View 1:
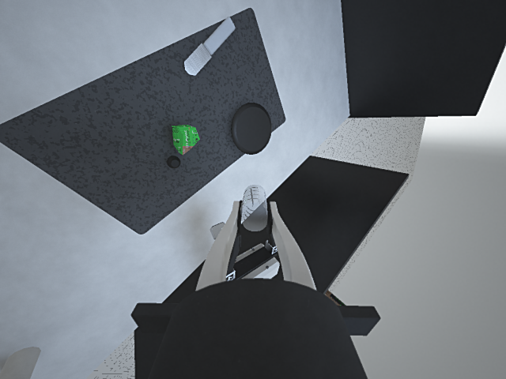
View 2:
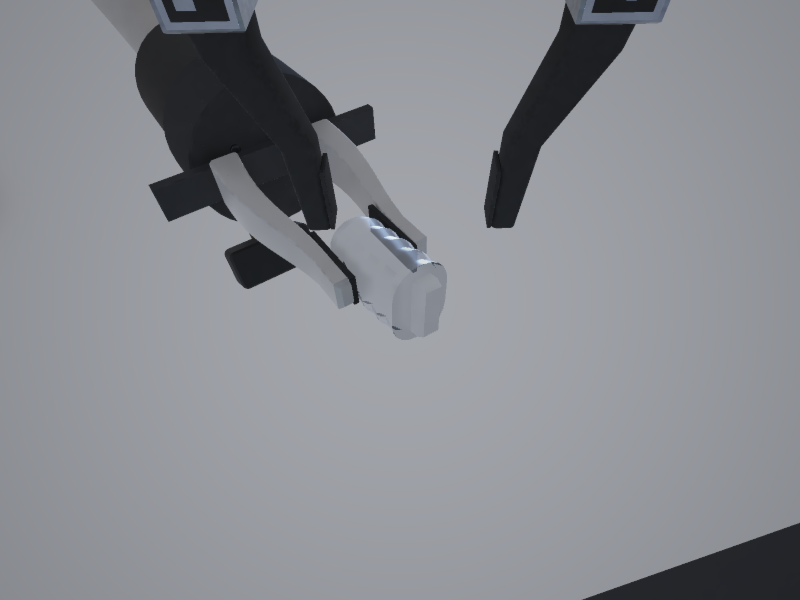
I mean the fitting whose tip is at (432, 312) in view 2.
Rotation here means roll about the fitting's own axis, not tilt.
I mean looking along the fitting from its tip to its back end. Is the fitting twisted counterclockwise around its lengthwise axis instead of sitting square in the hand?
No

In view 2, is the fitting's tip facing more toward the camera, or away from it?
Toward

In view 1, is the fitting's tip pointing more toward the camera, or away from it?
Away

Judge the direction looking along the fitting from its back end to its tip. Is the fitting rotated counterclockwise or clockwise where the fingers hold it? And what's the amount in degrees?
8.7 deg counterclockwise
